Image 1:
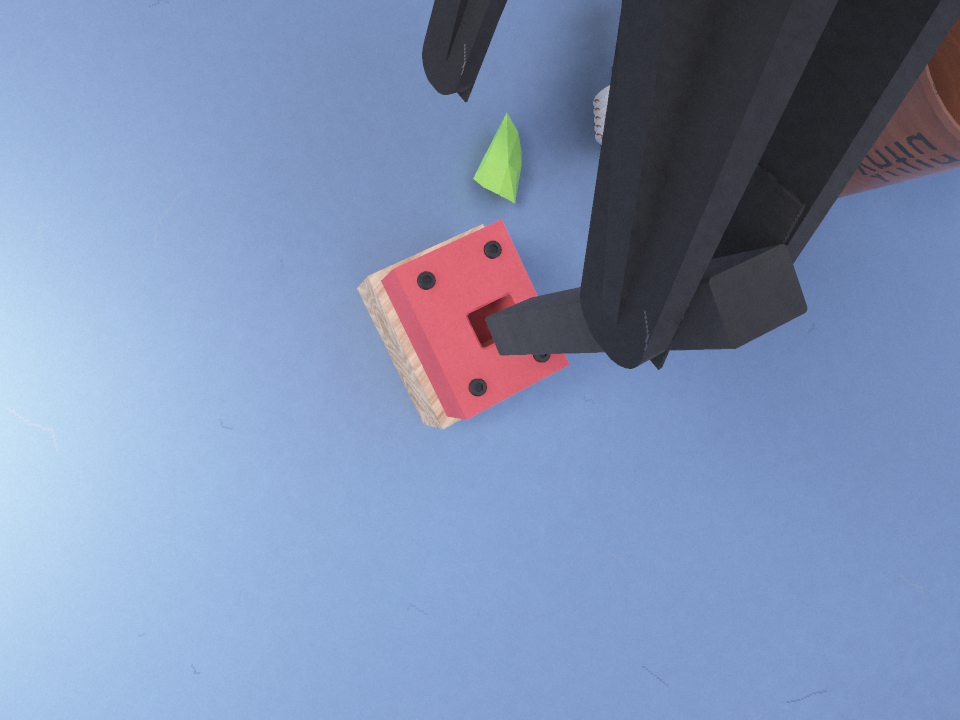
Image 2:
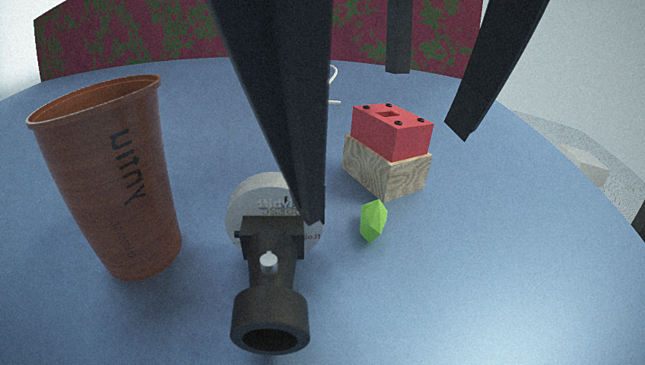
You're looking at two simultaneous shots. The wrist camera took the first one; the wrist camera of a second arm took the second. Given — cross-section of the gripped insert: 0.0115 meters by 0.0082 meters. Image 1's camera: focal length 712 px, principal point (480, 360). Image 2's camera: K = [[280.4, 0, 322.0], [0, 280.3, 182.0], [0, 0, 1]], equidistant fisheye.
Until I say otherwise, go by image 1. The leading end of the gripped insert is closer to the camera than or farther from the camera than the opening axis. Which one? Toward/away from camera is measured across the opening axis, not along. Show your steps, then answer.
Image 1: tip at (516, 326), opening at (497, 320)
Image 2: tip at (397, 72), opening at (387, 113)
Let g be the gap along the axis, d the offset away from image 1's camera, and s the offset downward in image 1
s ≈ 2.2 mm
In image 1 it looks 3.4 mm out along the axis: 0.32 g + 0.95 d - 0.02 s = 3.4
In image 2 it looks 23.5 mm out along the axis: 0.96 g - 0.16 d + 0.24 s = 23.5
Solving: g = 23.2 mm, d = -4.2 mm
Answer: Closer
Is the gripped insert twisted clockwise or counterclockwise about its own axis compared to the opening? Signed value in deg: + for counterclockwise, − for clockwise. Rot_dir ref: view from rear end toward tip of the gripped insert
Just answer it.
-3
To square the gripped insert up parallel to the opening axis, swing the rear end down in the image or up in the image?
Up
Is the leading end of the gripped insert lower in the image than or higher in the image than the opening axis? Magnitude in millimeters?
Lower, 2.2 mm
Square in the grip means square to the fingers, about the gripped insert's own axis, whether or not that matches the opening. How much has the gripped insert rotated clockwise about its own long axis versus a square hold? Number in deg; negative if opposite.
3
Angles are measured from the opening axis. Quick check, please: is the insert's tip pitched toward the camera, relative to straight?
Yes
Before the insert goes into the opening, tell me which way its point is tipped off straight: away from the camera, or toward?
Toward
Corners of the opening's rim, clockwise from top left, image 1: (467, 314), (510, 293), (526, 326), (483, 348)
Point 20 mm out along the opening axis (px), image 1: (527, 311)
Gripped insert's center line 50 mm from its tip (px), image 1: (663, 307)
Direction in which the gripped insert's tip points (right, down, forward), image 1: [-0.34, 0.00, 0.94]
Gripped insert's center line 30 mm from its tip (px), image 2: (399, 18)
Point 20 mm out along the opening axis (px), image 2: (392, 78)
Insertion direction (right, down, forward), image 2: [-0.05, 0.85, 0.53]
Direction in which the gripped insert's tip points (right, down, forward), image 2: [0.01, 0.86, 0.51]
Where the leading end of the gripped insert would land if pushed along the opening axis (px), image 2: (391, 112)
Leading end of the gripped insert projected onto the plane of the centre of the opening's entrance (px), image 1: (483, 334)
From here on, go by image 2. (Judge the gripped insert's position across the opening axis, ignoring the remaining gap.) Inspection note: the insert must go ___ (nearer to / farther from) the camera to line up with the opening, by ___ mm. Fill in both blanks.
Nearer to, 4.2 mm
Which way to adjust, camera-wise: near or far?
Near.
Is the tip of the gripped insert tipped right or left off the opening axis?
Right
